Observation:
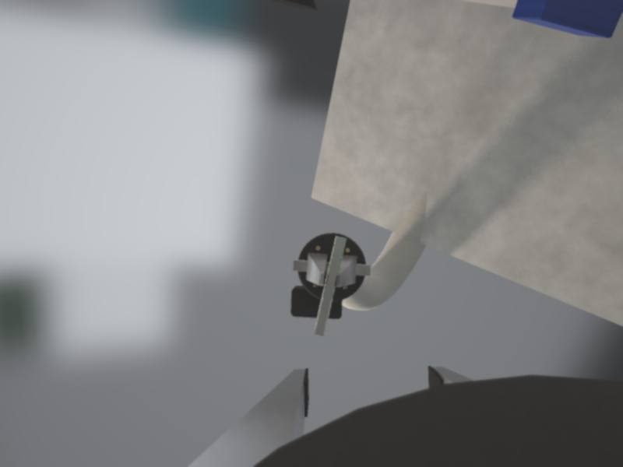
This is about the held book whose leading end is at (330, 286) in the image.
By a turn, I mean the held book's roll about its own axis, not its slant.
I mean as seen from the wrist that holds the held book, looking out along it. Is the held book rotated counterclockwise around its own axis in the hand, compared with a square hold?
yes
